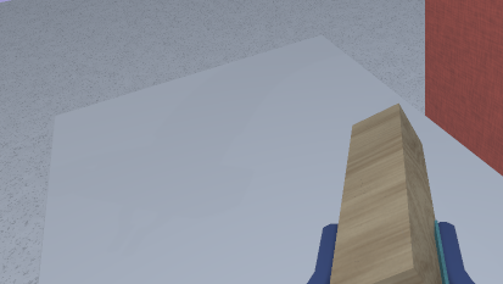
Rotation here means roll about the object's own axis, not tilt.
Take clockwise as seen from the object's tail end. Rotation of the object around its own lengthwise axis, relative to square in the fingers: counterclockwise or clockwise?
Counterclockwise
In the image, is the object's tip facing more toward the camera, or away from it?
Away
